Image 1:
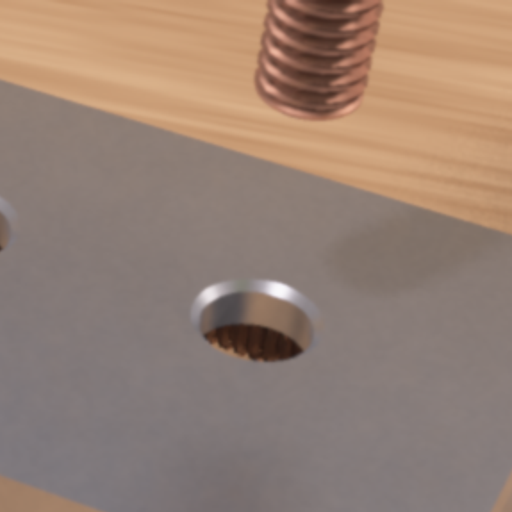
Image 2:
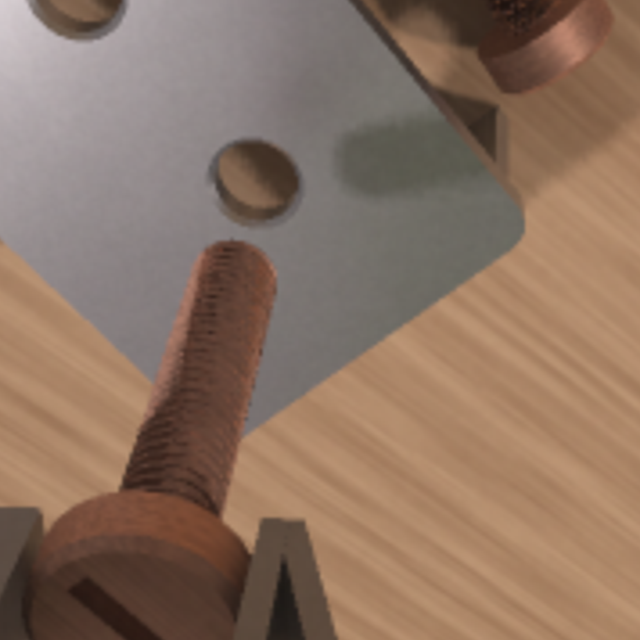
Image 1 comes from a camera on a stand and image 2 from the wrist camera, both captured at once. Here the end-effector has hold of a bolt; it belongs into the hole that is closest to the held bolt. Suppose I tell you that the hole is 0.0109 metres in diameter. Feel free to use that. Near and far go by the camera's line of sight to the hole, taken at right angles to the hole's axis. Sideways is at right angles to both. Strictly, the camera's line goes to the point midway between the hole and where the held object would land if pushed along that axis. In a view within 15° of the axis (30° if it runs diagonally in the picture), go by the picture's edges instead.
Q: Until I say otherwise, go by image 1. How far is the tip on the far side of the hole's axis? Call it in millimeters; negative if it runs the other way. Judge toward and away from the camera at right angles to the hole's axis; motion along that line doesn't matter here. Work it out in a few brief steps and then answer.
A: Image 1: tip at (308, 92), hole at (257, 319)
Image 2: tip at (235, 276), hole at (255, 184)
Let g be the gap along the axis, d the offset away from image 1's camera, and s the offset to the right in image 1
s ≈ 1.0 mm
In image 1 it looks 20.6 mm out along the axis: 0.79 g + 0.61 d = 20.6
In image 2 it looks 10.6 mm out along the axis: 0.43 g - 0.87 d + 0.24 s = 10.6
Solving: g = 25.5 mm, d = 0.7 mm
Final answer: 0.7
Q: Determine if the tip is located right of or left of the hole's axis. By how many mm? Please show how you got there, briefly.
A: Tip at (308, 92), hole at (257, 319)
Gap along the axis ≈ 25.4 mm
Pushed straight in, it lands at (268, 316)
Its miss has a component of 10.6 px right
Scale that way ≈ 10.75 px/mm
Offset = 10.6 / 10.75 = 1.0 mm
Final answer: right, 1.0 mm
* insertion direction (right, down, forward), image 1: [-0.01, 0.75, 0.67]
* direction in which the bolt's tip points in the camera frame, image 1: [-0.02, 0.75, 0.66]
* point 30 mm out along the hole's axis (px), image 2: (219, 295)
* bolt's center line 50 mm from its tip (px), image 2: (161, 537)
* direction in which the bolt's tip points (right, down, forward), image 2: [0.00, -0.61, 0.79]
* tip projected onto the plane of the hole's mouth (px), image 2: (264, 184)
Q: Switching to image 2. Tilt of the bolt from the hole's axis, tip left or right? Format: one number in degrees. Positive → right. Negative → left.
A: -1
